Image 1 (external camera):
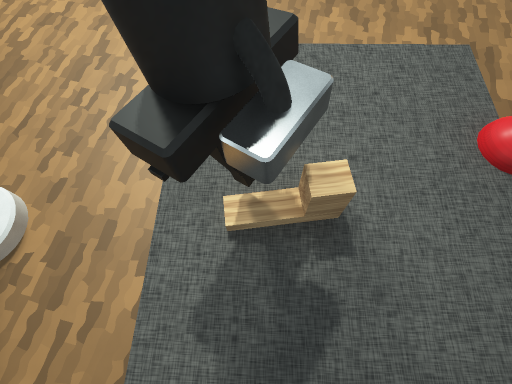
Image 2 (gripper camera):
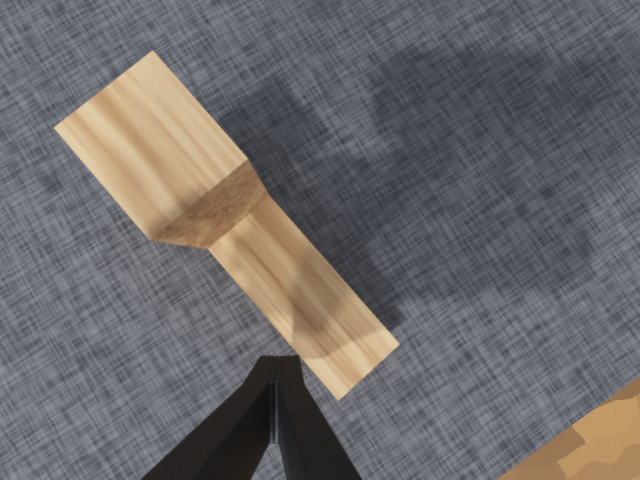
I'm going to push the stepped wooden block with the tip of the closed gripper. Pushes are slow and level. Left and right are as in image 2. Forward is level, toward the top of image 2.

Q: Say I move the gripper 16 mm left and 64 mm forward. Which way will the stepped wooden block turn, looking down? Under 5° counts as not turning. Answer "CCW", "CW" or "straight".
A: straight
